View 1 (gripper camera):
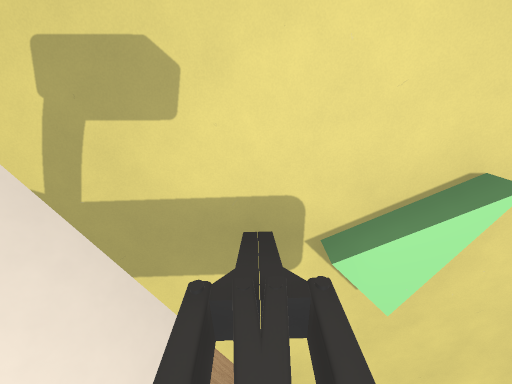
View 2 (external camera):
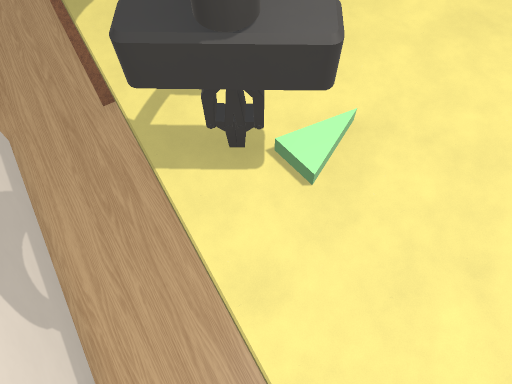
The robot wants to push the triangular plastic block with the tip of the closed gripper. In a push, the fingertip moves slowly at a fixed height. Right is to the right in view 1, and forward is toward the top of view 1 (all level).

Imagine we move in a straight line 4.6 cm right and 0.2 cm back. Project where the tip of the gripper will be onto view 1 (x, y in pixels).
(350, 251)

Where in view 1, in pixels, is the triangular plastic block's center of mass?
(398, 249)

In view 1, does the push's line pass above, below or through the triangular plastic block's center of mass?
Through it

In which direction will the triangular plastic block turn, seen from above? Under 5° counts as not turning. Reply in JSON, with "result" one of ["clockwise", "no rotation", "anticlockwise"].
{"result": "no rotation"}

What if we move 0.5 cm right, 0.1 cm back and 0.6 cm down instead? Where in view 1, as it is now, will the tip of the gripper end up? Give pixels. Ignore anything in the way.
(267, 241)

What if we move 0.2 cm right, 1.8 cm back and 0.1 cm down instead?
(260, 275)
